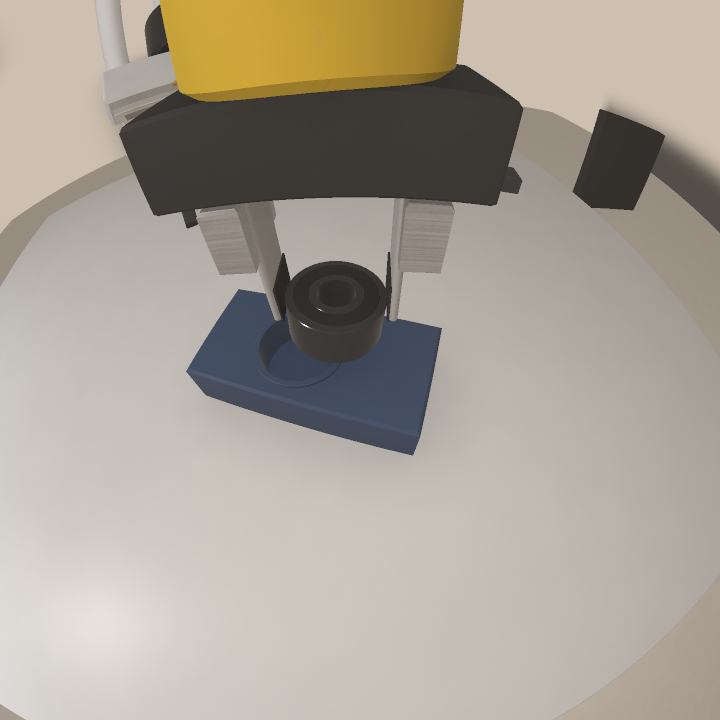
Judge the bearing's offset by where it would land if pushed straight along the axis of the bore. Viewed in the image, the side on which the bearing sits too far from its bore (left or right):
Right
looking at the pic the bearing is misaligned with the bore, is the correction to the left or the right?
to the left
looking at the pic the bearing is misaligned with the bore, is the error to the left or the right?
to the right
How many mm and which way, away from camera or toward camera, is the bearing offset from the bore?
5 mm toward the camera.
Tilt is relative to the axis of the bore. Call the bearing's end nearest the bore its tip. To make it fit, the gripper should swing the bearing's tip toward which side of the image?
Right
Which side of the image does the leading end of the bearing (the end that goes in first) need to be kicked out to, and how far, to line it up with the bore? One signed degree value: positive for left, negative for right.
-5.6°
